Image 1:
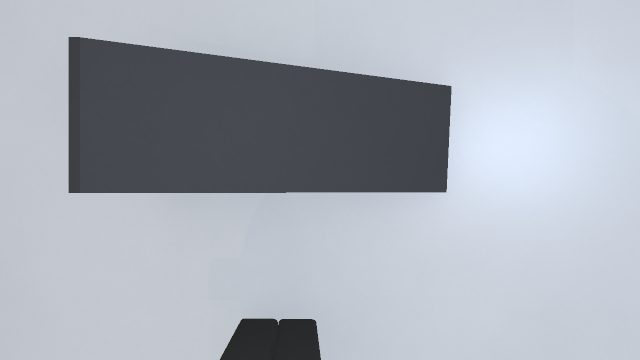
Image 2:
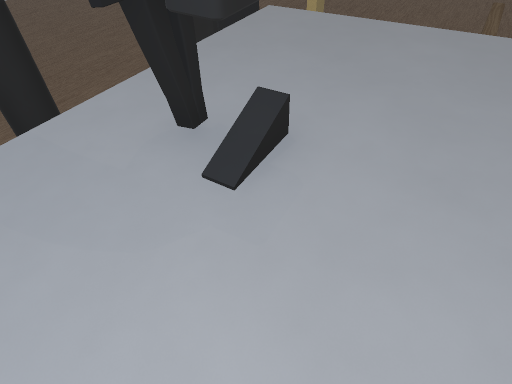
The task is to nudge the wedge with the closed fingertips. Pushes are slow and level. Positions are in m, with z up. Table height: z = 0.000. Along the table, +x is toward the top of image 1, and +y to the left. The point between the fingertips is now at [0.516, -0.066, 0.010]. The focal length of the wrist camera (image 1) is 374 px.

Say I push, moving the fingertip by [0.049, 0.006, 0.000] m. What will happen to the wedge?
It slides along with almost no turn.

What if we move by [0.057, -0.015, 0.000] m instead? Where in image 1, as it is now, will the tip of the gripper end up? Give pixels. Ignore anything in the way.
[338, 119]
